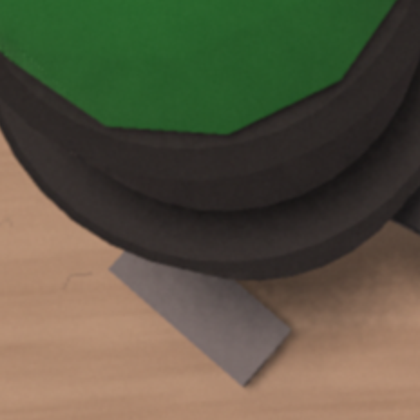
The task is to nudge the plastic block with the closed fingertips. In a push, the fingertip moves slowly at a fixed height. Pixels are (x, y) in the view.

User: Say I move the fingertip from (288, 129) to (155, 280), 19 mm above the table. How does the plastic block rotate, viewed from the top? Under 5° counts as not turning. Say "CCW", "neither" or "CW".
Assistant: CCW
